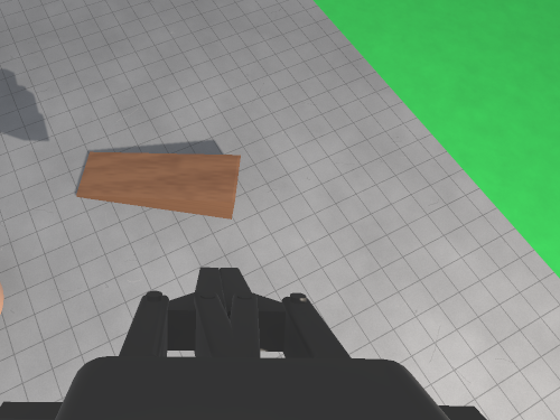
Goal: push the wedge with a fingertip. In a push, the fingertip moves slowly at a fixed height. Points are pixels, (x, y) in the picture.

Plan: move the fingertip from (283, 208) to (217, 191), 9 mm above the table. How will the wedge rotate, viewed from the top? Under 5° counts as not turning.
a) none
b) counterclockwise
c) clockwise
a
